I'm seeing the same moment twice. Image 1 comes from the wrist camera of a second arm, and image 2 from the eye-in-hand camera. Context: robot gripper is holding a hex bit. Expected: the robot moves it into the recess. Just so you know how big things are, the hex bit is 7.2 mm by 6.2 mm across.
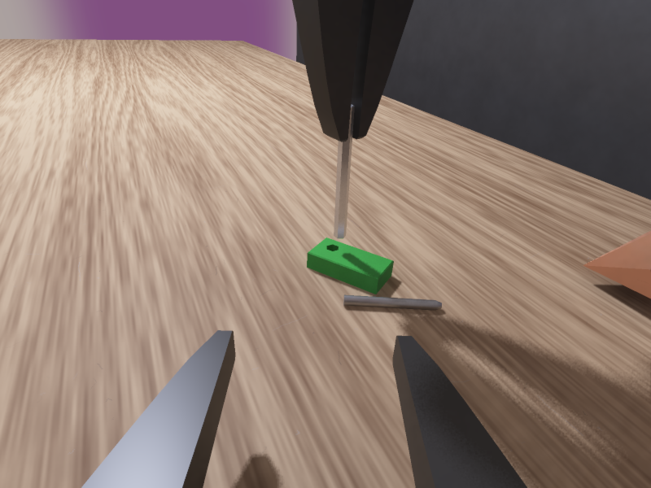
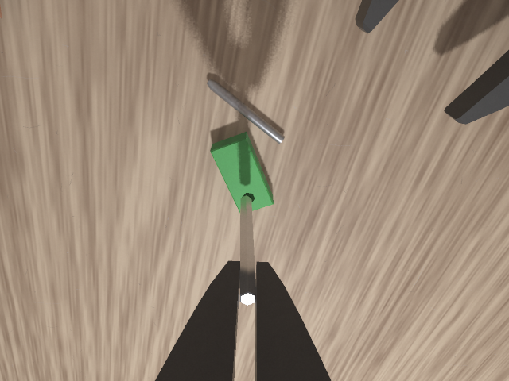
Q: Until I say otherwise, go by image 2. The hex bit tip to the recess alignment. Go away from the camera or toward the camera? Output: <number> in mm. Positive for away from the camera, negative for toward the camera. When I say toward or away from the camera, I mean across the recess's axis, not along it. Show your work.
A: Image 2: tip at (245, 200), recess at (248, 198)
Image 1: tip at (339, 236), recess at (332, 247)
Let g be the gap along the axis, d the offset away from image 2's camera, and s the offset to the right in image 2
s ≈ -1.4 mm
In image 2 it looks 1.5 mm out along the axis: 0.51 g + 0.86 d + 0.01 s = 1.5
In image 1 it looks 7.1 mm out along the axis: 0.85 g + 0.42 d - 0.32 s = 7.1
Solving: g = 9.8 mm, d = -4.1 mm
Answer: 4.1
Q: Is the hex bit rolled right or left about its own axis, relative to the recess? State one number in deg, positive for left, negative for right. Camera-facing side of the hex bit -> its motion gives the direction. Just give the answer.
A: -23
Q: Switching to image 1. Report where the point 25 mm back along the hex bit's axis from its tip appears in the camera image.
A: (341, 197)
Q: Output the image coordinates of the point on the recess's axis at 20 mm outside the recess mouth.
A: (334, 218)
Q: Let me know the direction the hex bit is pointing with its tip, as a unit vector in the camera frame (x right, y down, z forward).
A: [-0.02, 0.83, 0.56]
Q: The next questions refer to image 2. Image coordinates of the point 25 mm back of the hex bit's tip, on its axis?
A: (246, 225)
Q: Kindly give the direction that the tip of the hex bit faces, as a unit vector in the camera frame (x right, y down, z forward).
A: [-0.03, -0.48, 0.88]
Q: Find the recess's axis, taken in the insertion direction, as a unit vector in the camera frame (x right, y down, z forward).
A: [0.01, -0.49, 0.87]
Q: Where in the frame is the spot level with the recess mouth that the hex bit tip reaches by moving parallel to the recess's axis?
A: (246, 192)
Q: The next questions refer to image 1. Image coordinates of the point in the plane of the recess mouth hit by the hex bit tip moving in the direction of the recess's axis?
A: (338, 250)
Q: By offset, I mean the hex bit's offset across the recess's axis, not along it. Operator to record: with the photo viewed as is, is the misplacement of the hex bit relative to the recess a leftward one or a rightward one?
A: Rightward
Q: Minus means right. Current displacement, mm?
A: -3.7 mm
